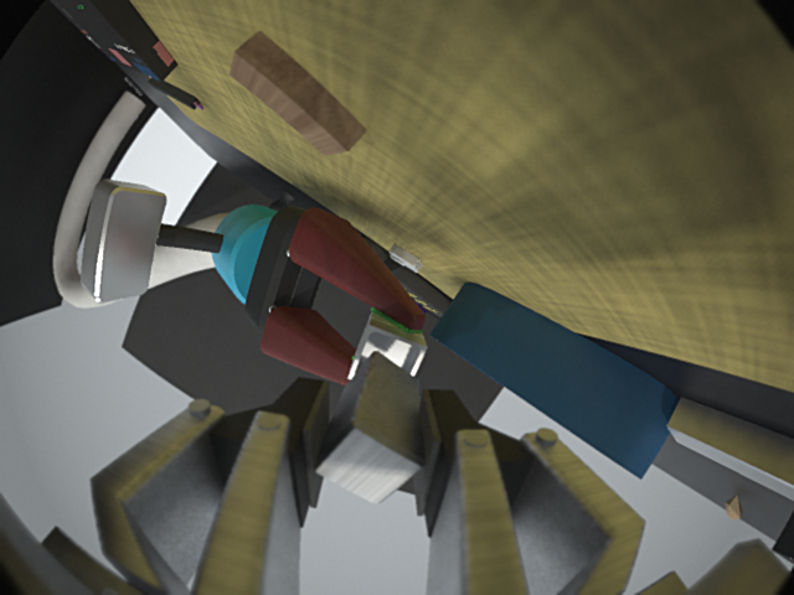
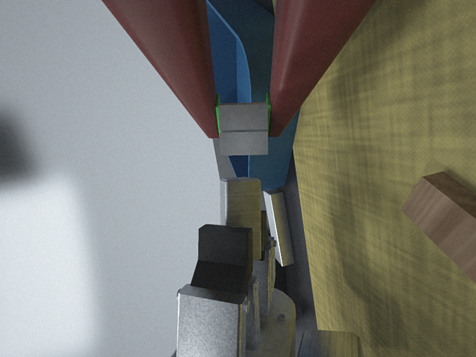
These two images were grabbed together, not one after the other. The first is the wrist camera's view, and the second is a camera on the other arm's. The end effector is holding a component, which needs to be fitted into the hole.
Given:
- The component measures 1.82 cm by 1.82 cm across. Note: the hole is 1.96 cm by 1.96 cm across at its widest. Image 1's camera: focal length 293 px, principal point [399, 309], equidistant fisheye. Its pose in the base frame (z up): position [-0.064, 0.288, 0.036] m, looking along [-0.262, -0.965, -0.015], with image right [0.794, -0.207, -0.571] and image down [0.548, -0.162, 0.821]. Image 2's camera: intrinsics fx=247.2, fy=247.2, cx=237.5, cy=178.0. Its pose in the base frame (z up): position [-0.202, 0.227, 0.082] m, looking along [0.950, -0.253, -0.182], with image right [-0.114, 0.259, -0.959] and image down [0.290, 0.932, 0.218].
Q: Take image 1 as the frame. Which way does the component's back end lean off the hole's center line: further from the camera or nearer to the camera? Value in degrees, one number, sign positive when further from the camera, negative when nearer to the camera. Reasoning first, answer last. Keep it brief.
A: If it were straight, the component would be seen about 27° from end-on
It's seen about 27° from end-on
Its back end leans 27 - 27 = 0°
So: 0
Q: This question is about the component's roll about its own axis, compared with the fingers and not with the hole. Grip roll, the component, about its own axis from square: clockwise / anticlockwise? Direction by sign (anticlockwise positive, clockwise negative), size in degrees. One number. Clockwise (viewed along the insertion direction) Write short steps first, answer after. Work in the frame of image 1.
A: Across its tip, its midline runs from [362, 370] to [400, 396]
Square in the fingers, that would run from [357, 380] to [405, 386]
So it's rolled about 31° clockwise
So: -31
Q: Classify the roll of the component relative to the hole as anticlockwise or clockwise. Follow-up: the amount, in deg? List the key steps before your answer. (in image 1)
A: Across its tip, its midline runs from [362, 370] to [400, 396]
Matched to the hole, that would run from [359, 374] to [403, 392]
So it's rolled about 15° clockwise
So: clockwise, 15°
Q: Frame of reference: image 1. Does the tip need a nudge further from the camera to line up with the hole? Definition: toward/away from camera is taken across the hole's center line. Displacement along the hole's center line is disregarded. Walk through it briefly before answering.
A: Image 1: tip at [381, 383], hole at [386, 363]
Image 2: tip at [239, 178], hole at [244, 154]
Let g be the gap along the axis, d the offset away from image 1's camera, and s the offset to the right in image 1
s ≈ -1.6 mm
In image 1 it looks 6.8 mm out along the axis: 0.39 g + 0.92 d + 0.02 s = 6.8
In image 2 it looks 12.2 mm out along the axis: 1.0 g - 0.01 d - 0.03 s = 12.2
Solving: g = 12.2 mm, d = 2.3 mm
So: no
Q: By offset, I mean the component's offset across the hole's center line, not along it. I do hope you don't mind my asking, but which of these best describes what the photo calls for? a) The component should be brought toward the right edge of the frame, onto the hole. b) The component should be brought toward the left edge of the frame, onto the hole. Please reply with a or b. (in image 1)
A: a
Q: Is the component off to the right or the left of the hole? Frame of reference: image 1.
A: It's off to the left.
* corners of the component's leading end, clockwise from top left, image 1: [376, 352], [415, 379], [386, 412], [348, 386]
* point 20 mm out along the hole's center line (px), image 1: [386, 389]
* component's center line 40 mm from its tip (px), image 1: [367, 465]
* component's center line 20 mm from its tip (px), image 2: [239, 216]
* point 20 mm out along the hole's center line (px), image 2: [244, 192]
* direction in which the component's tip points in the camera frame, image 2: [-0.01, -1.00, -0.07]
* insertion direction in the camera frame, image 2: [-0.02, -0.99, -0.13]
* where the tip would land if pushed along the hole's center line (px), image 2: [238, 154]
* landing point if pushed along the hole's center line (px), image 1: [382, 368]
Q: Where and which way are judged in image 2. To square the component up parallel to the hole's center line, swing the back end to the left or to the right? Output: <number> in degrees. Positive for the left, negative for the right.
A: -1
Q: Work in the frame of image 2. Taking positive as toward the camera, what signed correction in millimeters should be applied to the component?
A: -0.7 mm
